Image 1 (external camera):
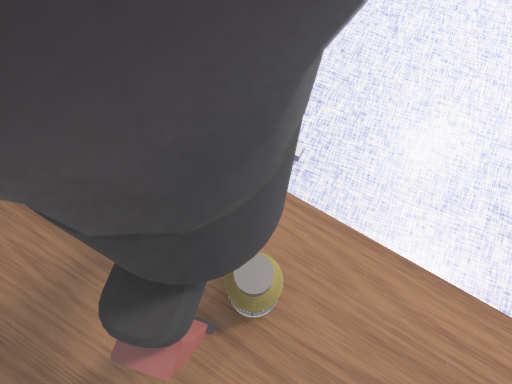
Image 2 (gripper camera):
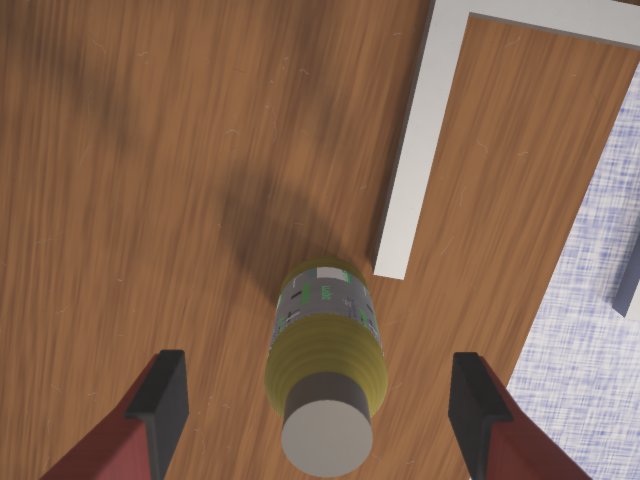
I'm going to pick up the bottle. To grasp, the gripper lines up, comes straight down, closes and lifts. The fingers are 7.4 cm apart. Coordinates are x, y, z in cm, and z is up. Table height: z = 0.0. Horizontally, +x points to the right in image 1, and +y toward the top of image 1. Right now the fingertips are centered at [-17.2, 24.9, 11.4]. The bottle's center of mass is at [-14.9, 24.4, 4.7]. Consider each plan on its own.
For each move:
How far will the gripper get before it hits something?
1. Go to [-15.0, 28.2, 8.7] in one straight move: About 3.5 cm
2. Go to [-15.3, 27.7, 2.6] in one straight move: About 5.5 cm
